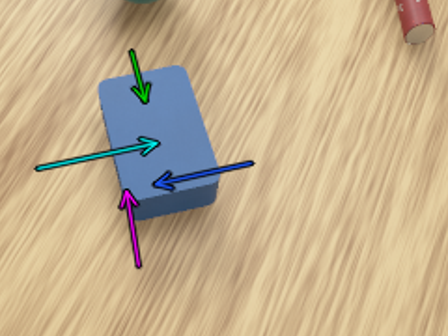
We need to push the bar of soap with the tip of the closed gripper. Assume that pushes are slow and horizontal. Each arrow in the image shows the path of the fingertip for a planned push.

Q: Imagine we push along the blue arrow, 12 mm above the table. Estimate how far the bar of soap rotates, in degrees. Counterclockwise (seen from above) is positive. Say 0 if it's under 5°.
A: -44
